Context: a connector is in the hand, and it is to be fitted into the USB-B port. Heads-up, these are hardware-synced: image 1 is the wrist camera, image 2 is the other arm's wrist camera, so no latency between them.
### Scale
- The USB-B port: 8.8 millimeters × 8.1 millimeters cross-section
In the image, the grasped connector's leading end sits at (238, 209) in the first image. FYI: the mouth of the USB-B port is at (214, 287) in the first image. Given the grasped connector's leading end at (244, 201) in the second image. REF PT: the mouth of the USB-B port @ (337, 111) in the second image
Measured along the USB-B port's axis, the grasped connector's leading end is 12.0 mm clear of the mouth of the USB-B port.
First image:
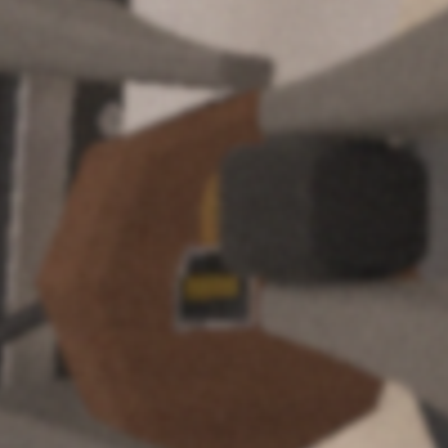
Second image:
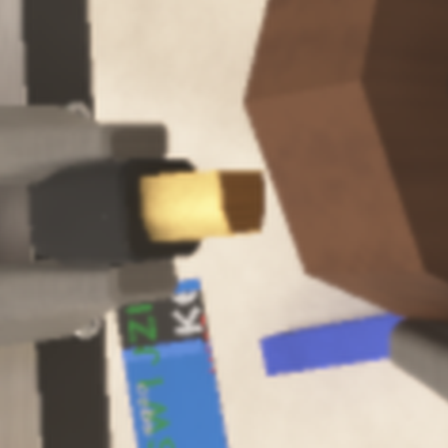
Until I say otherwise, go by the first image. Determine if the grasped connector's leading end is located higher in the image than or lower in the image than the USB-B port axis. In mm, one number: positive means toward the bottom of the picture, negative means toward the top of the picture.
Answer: -8.5
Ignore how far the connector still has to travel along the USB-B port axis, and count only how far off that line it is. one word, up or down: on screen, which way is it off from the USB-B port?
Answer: up
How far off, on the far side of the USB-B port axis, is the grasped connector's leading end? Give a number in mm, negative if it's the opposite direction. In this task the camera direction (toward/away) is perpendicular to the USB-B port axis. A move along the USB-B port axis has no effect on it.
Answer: -3.5
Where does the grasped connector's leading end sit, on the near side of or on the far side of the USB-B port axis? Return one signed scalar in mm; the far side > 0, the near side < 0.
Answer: -3.5
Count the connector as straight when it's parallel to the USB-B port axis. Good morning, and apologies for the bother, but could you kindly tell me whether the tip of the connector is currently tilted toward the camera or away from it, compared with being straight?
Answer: Away
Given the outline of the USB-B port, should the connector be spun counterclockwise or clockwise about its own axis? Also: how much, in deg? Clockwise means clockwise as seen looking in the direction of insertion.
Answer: counterclockwise, 0.2°
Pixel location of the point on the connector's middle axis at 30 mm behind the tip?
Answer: (372, 210)
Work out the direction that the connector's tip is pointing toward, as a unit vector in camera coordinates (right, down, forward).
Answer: [-0.37, -0.01, 0.93]
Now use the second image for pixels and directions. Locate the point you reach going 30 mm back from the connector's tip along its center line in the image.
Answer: (63, 217)
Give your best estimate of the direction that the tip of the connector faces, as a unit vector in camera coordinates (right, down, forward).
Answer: [0.83, -0.12, -0.54]
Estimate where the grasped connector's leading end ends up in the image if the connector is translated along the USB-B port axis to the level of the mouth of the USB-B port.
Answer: (327, 194)
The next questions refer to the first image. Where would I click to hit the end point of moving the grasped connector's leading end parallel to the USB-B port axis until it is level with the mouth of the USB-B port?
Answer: (192, 209)
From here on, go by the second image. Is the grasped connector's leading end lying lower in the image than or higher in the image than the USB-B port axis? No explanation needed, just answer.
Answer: lower
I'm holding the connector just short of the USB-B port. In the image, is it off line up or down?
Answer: down
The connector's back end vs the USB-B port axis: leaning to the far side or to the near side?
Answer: near side
